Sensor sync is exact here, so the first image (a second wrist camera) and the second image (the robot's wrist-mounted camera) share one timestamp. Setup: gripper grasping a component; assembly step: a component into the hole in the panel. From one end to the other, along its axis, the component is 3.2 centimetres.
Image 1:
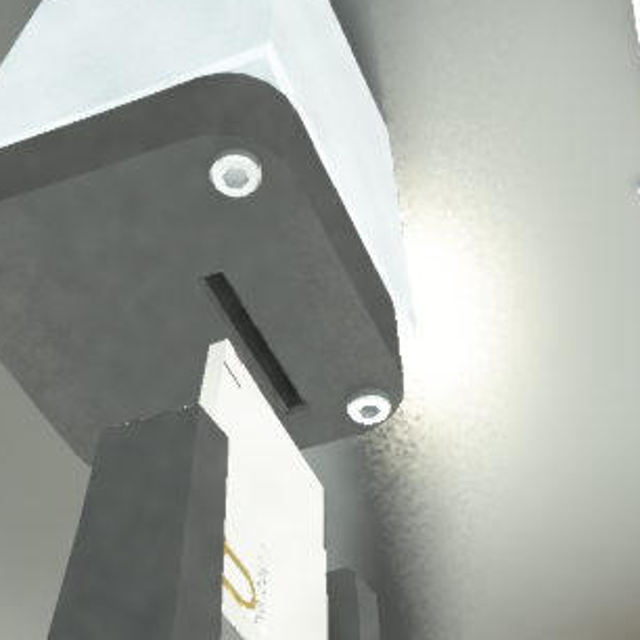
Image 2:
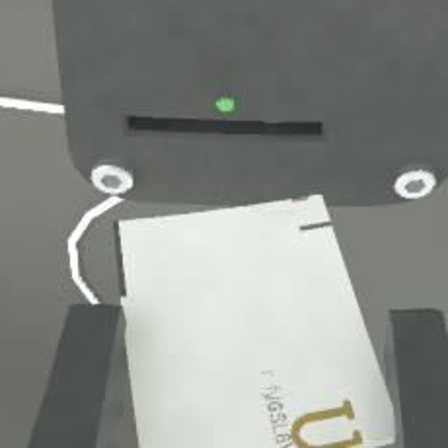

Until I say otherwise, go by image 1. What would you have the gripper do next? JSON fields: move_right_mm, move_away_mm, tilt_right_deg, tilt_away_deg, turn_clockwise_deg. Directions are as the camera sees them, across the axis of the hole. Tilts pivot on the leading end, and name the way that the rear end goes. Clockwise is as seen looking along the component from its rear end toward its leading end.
{"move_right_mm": -2.0, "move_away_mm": 0.3, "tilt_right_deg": 1, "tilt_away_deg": 11, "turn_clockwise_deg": 3}
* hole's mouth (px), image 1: [256, 347]
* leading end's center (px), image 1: [269, 421]
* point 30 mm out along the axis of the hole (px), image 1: [243, 548]
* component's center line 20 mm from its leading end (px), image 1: [261, 543]
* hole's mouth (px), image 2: [225, 130]
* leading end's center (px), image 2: [218, 214]
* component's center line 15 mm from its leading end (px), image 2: [241, 321]
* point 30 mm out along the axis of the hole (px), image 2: [220, 326]
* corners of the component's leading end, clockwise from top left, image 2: [112, 220], [321, 193], [320, 203], [114, 231]
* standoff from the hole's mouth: 12.5 mm
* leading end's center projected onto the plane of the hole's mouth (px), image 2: [220, 141]
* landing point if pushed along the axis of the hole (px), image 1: [273, 346]
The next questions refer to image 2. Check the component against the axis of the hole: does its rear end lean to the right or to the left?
right
